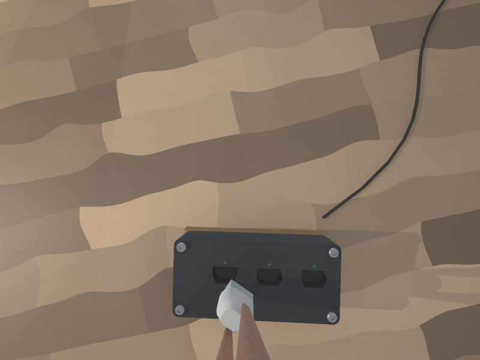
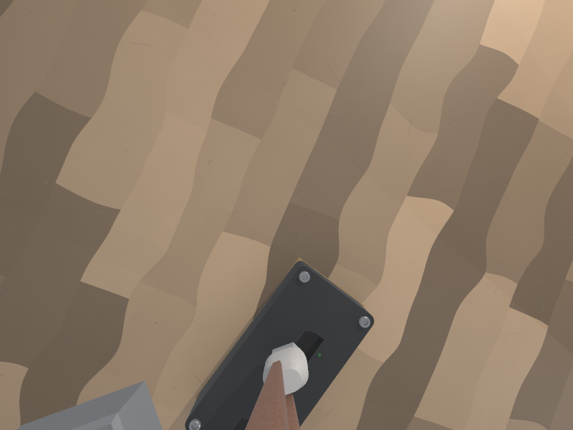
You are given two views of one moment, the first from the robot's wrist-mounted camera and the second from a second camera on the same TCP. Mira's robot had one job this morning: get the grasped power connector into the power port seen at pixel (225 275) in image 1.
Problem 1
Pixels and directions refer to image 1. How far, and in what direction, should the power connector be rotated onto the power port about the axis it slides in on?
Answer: 33 degrees counterclockwise

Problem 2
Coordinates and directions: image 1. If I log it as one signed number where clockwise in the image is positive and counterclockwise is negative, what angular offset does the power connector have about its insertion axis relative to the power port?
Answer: 33°

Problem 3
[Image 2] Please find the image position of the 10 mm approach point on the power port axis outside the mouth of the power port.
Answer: [308, 353]

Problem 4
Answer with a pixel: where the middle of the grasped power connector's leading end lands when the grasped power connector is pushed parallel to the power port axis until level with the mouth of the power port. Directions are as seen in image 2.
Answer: [286, 349]

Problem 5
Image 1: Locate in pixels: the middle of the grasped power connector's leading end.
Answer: [237, 293]

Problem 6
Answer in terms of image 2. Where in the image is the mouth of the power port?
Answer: [307, 345]

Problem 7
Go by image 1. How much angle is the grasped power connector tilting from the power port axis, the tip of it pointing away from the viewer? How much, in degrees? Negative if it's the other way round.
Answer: -3

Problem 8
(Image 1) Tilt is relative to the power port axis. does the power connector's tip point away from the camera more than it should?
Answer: no

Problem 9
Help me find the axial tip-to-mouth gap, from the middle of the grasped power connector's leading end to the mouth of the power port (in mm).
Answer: 8.0 mm

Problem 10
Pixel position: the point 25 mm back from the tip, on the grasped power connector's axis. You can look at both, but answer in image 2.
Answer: [285, 379]

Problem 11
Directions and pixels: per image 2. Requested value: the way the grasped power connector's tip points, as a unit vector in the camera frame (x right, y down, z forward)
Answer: [0.02, 0.07, 1.00]

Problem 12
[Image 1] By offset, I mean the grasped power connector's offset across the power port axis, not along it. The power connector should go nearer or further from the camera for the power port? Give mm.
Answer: Nearer, 7.0 mm.

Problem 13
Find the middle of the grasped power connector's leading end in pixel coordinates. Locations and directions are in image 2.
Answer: [286, 356]

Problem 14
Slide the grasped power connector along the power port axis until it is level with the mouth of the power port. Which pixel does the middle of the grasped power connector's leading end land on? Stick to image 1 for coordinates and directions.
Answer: [237, 288]

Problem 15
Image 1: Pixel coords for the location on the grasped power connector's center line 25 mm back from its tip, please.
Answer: [234, 317]

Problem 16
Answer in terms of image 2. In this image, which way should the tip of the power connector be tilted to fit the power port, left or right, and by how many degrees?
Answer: Left, 2 degrees

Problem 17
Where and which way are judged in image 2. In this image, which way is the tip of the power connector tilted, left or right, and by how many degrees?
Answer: Right, 2 degrees
